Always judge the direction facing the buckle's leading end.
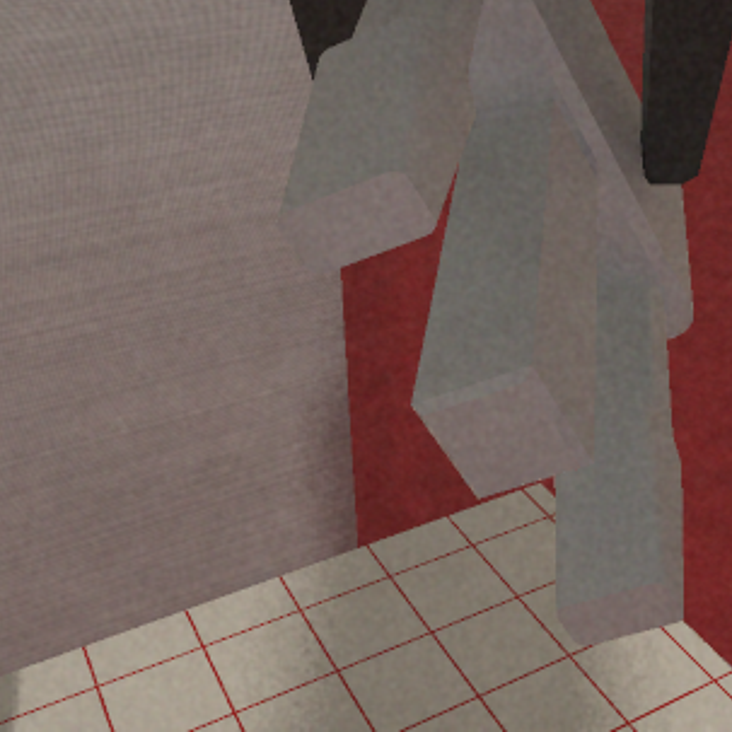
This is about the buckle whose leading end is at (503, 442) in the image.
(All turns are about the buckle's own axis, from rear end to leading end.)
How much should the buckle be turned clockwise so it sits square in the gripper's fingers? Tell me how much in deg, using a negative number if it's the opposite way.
25

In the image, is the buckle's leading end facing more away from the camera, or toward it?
Toward
